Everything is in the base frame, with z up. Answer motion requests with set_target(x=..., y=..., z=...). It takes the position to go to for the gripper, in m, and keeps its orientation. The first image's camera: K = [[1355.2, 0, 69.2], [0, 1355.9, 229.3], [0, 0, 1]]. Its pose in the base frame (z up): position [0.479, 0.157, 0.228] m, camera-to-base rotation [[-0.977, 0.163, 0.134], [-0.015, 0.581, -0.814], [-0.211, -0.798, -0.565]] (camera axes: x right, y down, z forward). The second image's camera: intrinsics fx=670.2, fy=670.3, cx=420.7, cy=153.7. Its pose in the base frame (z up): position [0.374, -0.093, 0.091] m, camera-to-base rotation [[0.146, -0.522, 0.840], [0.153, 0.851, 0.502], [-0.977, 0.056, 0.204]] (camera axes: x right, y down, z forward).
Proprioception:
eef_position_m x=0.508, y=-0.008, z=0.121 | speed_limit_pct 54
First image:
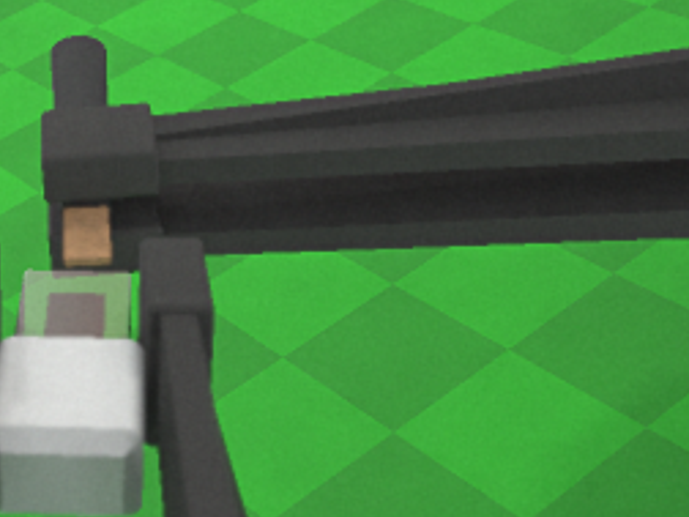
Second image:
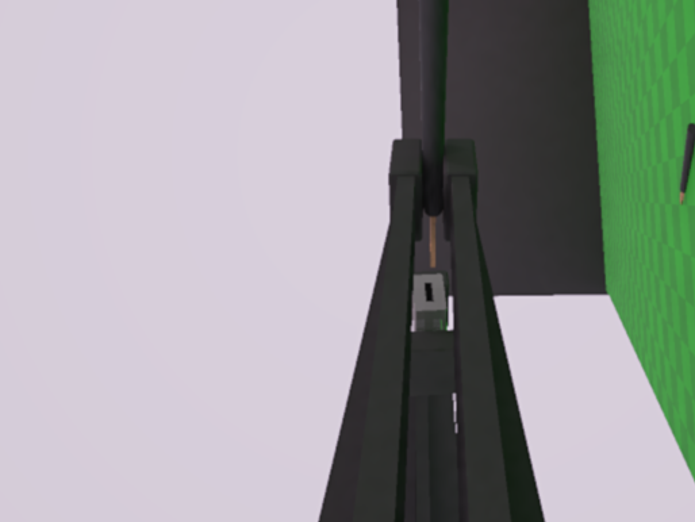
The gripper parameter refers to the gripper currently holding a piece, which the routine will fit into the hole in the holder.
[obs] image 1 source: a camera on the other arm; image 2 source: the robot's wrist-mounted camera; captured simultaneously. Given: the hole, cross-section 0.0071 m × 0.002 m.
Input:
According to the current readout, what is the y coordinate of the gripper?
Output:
-0.008 m
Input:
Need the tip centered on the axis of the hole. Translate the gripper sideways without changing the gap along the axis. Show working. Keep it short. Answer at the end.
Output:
Now at x=0.508, y=-0.008, z=0.121
Move by x=0.001, y=0.000, z=0.001
x: 0.508 + 0.001 = 0.509
y: -0.008 + 0.000 = -0.008
z: 0.121 + 0.001 = 0.122
=> set_target(x=0.509, y=-0.008, z=0.122)
